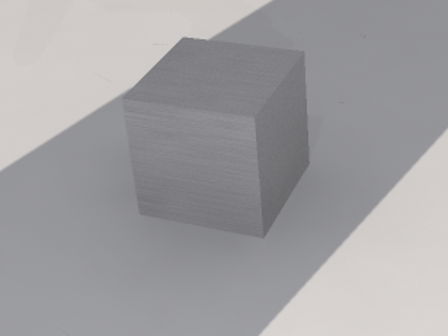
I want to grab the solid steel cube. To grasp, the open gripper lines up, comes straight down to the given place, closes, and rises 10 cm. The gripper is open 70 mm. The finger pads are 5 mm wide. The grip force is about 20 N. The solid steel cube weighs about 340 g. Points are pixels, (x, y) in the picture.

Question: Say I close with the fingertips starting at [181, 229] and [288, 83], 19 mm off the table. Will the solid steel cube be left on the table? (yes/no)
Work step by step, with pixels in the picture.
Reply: Way in: clear.
The fingers overlap it by 16 mm from their tips.
Width at the pads: 34 mm
Once gripped, the pads press on it head-on.
Weight: about 340 g
Center of mass: [221, 133], 9 mm horizontally from the middle of where it's gripped
The pads can hold that.
Answer: no
